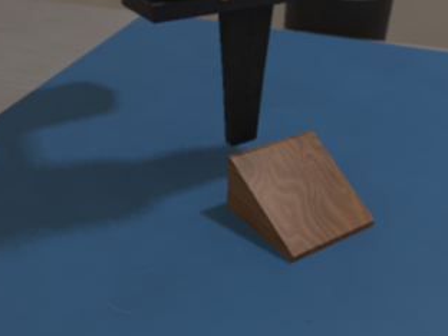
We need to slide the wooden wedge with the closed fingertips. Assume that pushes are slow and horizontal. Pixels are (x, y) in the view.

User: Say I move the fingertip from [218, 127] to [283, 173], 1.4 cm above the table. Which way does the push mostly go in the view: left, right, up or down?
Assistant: right

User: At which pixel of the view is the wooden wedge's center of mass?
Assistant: [292, 192]

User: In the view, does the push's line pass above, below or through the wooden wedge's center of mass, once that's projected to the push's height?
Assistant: Through it

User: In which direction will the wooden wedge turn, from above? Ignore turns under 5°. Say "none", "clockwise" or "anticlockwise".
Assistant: none
